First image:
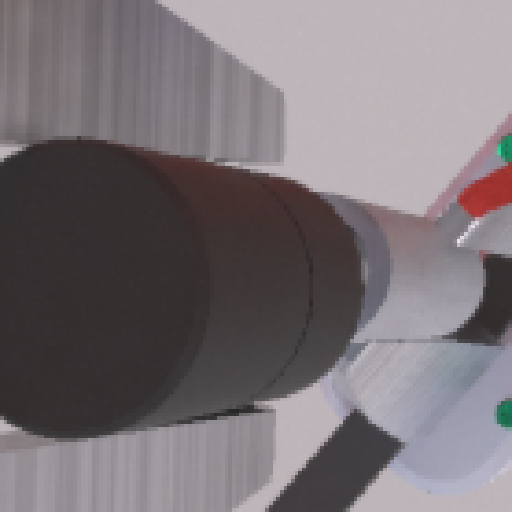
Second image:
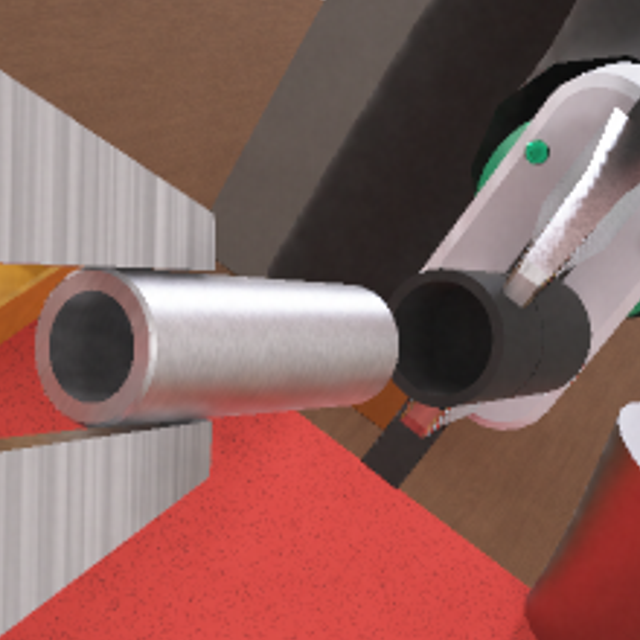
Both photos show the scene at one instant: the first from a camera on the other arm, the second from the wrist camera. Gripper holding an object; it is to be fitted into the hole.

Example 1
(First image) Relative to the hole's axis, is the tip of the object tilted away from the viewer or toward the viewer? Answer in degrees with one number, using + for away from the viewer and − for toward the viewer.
0

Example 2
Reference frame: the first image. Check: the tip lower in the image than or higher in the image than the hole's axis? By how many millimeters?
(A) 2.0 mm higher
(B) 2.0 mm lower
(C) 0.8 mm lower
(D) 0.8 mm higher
A

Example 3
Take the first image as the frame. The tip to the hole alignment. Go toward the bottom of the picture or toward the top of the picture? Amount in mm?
2.0 mm down

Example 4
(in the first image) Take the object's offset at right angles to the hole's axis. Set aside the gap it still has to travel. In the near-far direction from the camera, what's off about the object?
It's too far from the camera.

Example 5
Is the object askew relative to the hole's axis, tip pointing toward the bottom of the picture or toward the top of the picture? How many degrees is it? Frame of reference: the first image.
1° up

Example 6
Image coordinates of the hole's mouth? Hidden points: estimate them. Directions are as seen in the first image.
(254, 287)

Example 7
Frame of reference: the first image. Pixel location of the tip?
(318, 267)

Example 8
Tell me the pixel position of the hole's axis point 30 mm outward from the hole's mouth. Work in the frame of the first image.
(349, 286)

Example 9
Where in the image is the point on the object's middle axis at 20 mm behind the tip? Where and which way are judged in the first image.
(369, 273)

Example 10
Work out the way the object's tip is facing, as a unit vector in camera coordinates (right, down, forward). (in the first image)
[-0.24, -0.07, -0.97]

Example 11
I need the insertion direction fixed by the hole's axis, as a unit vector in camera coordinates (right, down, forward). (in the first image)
[-0.25, -0.05, -0.97]

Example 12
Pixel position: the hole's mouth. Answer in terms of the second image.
(439, 338)

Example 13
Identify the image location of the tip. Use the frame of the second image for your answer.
(345, 344)

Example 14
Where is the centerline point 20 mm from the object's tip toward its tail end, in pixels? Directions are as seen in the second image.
(260, 345)

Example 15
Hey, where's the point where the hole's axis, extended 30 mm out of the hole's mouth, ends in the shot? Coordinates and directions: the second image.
(333, 342)

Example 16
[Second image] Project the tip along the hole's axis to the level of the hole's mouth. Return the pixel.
(425, 341)

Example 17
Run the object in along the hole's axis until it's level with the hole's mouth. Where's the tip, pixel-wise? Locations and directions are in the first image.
(240, 265)

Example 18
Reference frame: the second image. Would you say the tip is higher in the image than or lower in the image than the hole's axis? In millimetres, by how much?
0.4 mm lower

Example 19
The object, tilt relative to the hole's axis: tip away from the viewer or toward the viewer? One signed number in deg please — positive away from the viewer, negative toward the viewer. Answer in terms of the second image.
1
